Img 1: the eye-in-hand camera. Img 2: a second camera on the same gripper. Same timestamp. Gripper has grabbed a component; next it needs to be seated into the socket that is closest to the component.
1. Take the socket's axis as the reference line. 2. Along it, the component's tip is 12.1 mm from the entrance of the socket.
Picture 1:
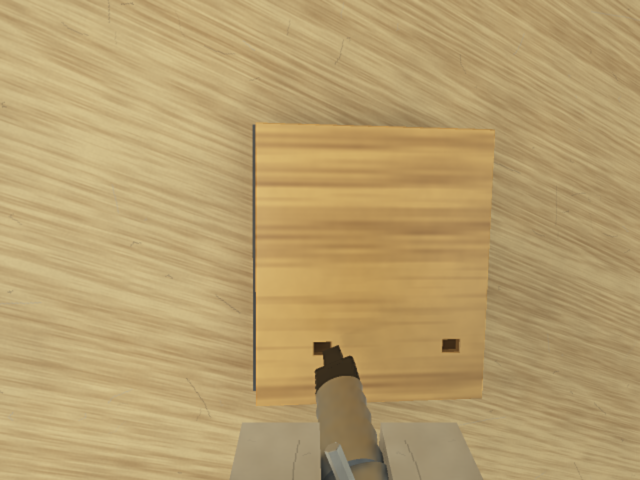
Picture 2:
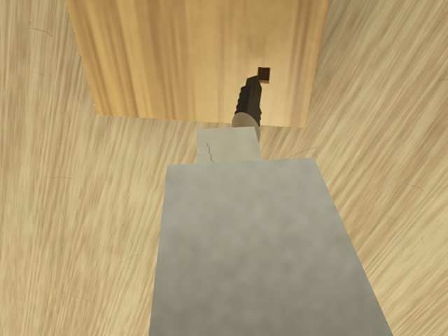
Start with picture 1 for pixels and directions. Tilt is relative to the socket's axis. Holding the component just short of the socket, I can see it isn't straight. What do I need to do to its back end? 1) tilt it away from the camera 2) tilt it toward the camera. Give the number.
1

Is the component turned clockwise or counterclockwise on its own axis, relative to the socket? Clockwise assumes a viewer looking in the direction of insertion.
Counterclockwise

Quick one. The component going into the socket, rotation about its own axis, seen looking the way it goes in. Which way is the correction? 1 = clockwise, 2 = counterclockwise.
1

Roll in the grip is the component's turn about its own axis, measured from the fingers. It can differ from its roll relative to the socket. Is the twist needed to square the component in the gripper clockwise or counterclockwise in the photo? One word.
clockwise

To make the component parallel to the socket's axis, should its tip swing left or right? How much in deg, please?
3.7 degrees left

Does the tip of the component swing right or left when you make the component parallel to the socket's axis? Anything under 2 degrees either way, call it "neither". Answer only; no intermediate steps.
Left
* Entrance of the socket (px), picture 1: (322, 348)
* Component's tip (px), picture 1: (332, 353)
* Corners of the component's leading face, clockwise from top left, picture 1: (322, 350), (338, 344), (343, 355), (327, 362)
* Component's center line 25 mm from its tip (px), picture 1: (338, 387)
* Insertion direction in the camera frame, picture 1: [-0.10, -0.10, 0.99]
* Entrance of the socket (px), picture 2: (263, 75)
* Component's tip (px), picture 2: (254, 83)
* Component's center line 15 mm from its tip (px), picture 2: (250, 105)
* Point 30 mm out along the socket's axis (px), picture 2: (261, 112)
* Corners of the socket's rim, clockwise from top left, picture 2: (258, 67), (270, 68), (268, 83), (257, 82)
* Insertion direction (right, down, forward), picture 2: [0.13, -0.60, 0.79]
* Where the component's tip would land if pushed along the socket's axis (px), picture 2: (256, 70)
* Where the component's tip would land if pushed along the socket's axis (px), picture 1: (327, 339)

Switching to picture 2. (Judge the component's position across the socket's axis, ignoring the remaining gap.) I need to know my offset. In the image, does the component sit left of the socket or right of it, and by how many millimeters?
Left of it, 3 mm

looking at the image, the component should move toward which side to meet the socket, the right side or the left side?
the right side
